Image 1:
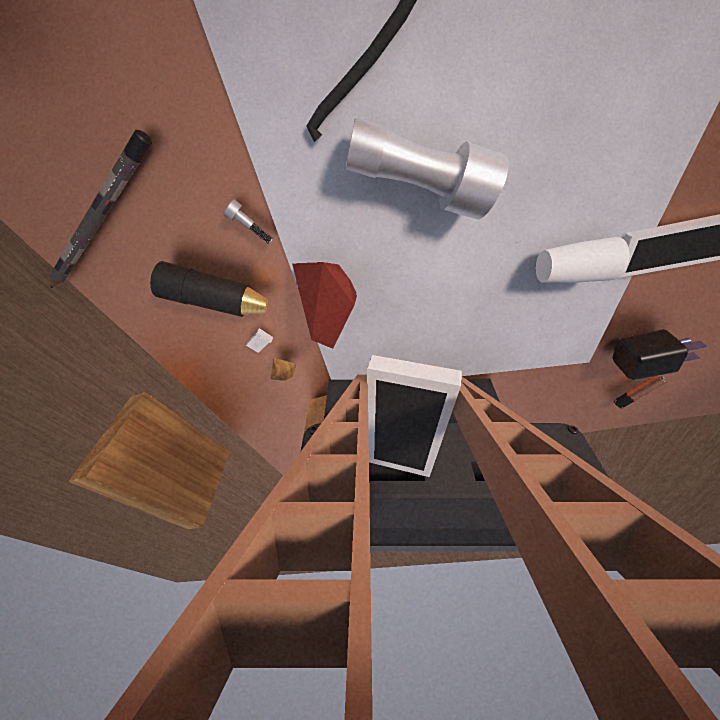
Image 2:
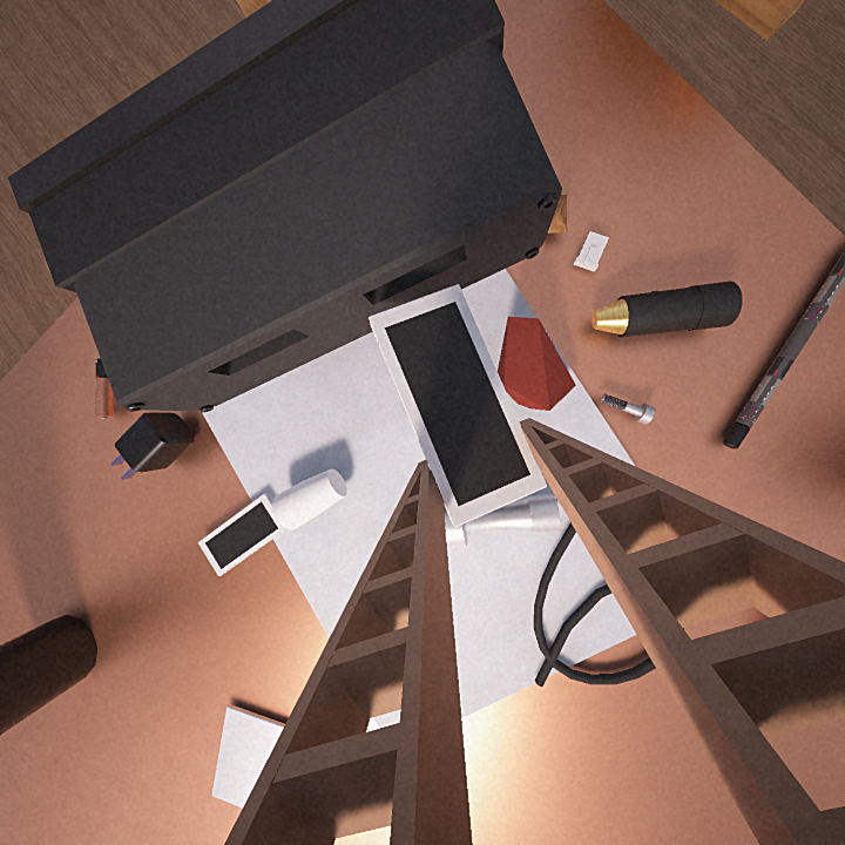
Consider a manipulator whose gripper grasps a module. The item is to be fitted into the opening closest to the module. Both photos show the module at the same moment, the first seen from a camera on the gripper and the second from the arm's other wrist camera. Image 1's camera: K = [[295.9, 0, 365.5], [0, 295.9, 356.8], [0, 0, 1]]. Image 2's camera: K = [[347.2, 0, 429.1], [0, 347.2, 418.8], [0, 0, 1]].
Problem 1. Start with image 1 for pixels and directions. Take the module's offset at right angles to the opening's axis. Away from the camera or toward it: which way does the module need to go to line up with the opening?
toward
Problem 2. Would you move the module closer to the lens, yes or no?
Yes
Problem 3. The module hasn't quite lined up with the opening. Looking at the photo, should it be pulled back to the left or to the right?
It should be pulled back to the left.
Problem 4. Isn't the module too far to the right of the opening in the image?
Yes
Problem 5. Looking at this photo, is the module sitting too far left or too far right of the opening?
It's sitting too far right.
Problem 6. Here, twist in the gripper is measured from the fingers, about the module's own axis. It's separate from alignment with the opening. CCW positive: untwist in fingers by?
+14.6°
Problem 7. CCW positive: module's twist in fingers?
-14.6°
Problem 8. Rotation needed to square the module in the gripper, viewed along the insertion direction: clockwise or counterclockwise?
Counterclockwise
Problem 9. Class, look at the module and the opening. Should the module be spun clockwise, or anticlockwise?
anticlockwise
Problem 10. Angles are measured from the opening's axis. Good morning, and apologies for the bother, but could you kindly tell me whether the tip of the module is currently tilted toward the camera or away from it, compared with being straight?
Away
